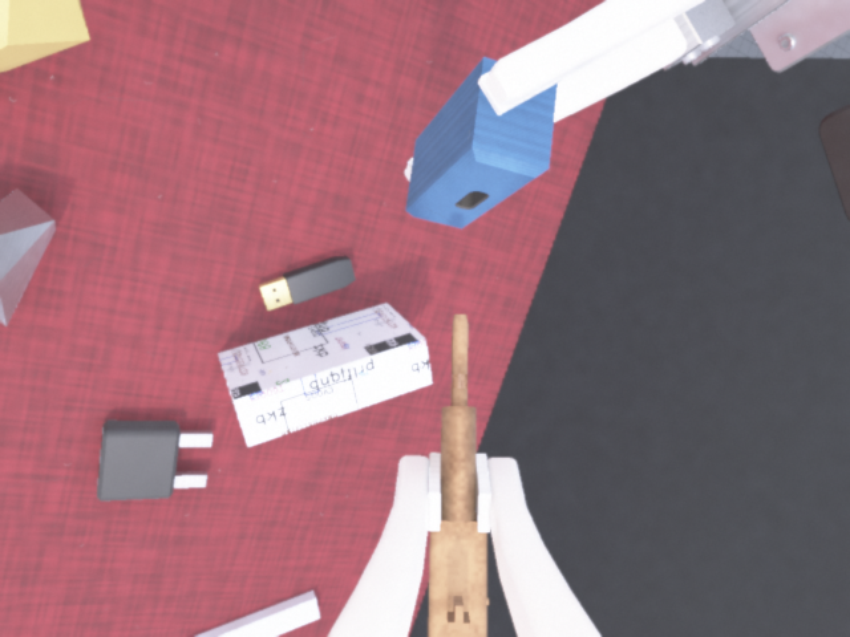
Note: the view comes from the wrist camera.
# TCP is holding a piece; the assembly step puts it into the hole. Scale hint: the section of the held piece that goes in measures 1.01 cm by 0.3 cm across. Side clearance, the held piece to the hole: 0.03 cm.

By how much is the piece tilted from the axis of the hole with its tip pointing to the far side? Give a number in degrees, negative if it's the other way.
-1

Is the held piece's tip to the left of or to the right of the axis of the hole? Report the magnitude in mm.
0.6 mm right

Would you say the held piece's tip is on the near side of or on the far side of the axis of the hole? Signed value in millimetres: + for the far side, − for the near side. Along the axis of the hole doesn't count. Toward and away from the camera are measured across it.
-3.8

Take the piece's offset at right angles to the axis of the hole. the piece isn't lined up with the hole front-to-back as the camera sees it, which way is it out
forward, toward the camera

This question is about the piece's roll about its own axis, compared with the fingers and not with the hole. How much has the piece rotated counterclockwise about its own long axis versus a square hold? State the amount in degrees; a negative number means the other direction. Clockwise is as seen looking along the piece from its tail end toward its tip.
0

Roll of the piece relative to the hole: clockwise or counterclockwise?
counterclockwise

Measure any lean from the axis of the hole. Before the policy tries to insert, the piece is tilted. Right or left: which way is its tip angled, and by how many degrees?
Left, 6 degrees

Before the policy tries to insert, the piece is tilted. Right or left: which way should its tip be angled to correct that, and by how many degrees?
Right, 6 degrees

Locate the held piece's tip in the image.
(459, 318)

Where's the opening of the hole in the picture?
(471, 200)

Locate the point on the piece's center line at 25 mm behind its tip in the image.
(458, 446)

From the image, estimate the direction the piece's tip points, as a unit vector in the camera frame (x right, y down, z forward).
[0.02, -0.99, 0.17]

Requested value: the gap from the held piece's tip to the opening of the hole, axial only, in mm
26.0

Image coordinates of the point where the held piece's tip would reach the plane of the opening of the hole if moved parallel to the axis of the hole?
(475, 194)

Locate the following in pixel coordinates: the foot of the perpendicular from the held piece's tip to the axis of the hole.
(456, 321)

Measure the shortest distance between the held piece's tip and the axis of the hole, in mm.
3.9
